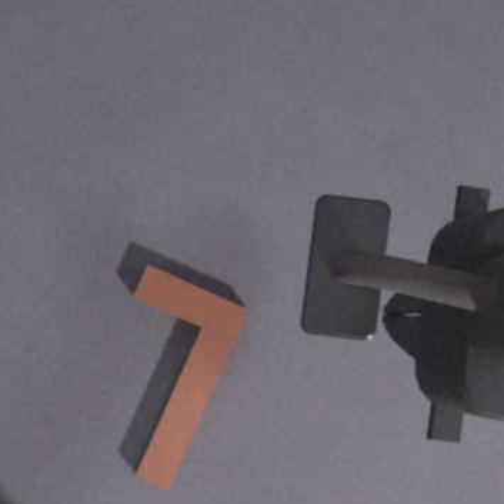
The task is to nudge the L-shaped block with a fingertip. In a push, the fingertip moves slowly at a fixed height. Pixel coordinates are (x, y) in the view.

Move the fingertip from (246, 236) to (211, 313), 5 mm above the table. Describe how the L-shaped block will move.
It slides along with almost no turn.
